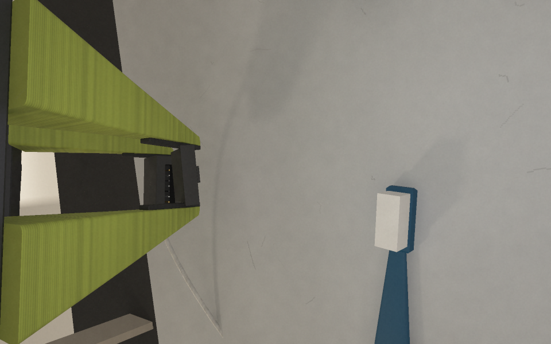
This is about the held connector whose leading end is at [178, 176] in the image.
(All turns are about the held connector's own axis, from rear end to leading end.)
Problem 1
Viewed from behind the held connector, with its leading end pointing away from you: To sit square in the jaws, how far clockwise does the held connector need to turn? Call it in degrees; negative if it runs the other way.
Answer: 6

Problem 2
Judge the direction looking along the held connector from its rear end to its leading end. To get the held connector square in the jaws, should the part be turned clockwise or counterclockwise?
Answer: clockwise
